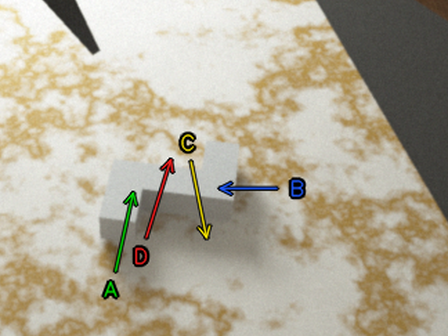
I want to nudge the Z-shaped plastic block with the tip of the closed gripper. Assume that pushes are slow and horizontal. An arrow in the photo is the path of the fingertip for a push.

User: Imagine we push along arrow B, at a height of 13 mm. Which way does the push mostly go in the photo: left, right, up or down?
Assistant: left

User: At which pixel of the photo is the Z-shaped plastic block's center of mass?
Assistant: (171, 190)

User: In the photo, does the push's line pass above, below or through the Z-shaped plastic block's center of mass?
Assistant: Through it

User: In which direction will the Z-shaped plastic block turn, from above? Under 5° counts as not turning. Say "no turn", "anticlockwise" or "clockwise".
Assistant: no turn
